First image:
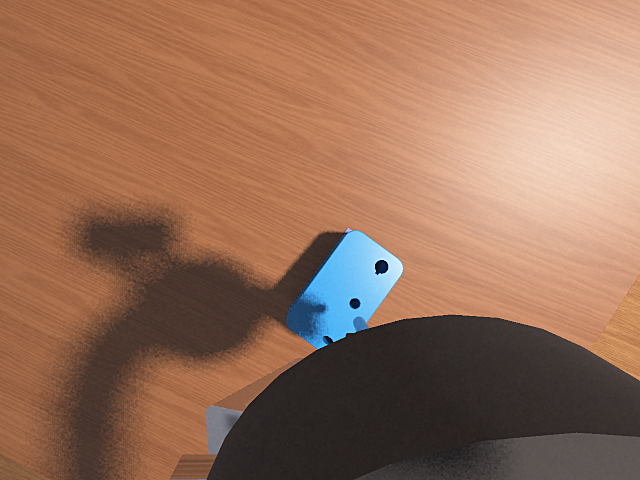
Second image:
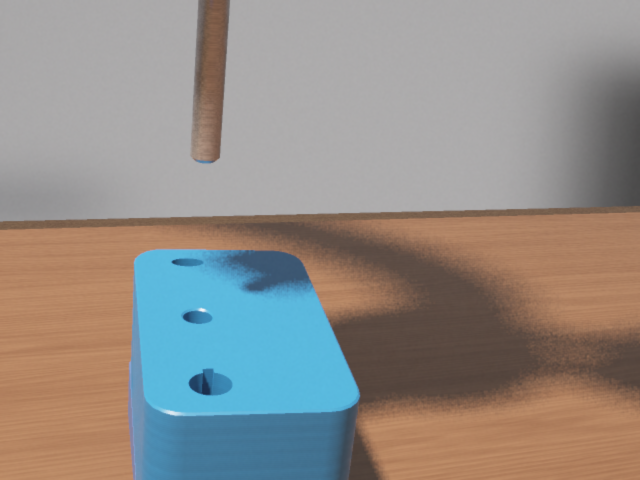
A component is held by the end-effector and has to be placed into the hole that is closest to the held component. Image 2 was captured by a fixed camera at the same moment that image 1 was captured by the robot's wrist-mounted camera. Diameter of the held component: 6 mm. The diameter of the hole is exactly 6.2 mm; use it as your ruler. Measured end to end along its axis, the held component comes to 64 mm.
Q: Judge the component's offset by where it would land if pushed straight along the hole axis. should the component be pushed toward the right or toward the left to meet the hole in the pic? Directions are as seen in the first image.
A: toward the right

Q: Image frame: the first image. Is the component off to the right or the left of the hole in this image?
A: The left

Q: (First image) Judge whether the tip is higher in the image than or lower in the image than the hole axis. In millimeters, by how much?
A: Lower, 2.5 mm

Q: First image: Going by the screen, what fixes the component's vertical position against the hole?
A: Bring it higher

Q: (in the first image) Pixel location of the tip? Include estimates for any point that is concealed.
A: (359, 322)

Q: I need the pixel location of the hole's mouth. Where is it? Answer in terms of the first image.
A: (354, 303)

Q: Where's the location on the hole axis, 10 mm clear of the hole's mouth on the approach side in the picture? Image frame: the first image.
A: (356, 307)

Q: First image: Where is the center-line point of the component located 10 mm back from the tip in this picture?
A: (361, 327)

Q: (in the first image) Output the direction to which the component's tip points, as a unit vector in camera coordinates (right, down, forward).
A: [0.00, 0.01, 1.00]

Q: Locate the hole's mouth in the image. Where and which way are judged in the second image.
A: (197, 315)

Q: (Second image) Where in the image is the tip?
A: (204, 160)

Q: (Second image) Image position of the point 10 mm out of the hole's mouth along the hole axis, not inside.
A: (200, 273)

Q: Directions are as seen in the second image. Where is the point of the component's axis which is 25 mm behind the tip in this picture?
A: (212, 35)

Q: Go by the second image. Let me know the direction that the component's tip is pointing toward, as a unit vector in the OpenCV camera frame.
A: [-0.10, 0.92, 0.39]

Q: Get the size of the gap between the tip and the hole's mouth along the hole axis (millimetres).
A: 33.7 mm

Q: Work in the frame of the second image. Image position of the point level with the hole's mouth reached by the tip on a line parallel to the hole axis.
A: (195, 309)

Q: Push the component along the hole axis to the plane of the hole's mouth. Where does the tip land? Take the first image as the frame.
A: (352, 307)
